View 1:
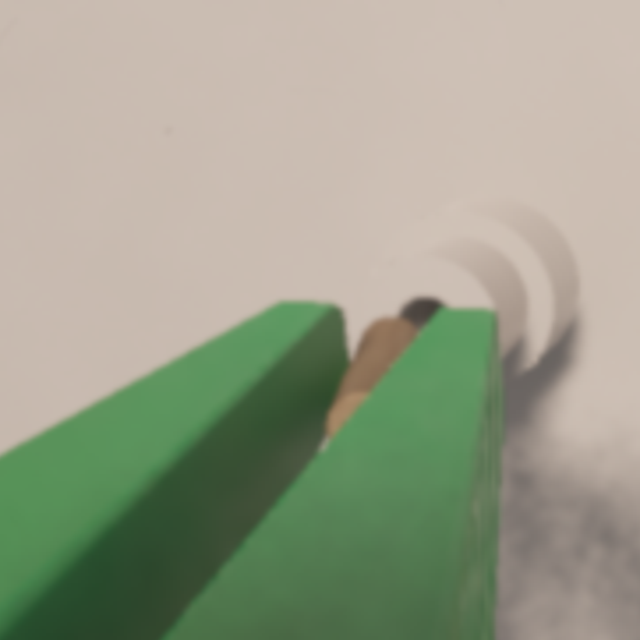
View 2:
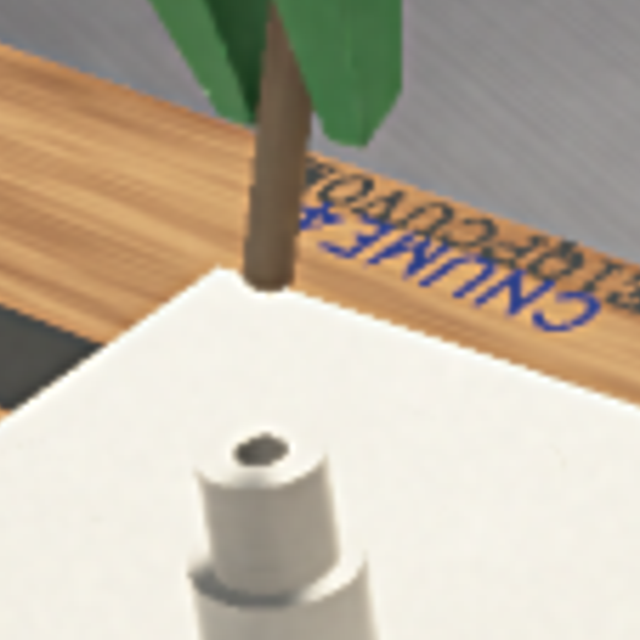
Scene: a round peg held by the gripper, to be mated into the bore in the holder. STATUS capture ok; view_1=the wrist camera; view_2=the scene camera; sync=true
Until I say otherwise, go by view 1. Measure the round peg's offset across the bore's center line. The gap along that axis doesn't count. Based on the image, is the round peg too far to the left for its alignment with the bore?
No
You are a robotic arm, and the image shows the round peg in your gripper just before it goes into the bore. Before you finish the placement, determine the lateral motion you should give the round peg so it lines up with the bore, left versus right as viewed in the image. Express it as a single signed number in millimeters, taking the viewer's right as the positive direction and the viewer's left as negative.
-2.0 mm
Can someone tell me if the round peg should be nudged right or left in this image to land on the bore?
It should be nudged left.
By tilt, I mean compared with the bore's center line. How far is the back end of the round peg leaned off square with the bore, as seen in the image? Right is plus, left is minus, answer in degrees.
13°
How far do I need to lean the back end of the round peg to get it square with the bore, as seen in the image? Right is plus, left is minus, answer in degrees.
-13°
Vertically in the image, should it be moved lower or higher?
Lower
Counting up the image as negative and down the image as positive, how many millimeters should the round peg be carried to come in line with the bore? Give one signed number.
+1.6 mm
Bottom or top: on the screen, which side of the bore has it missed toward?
top
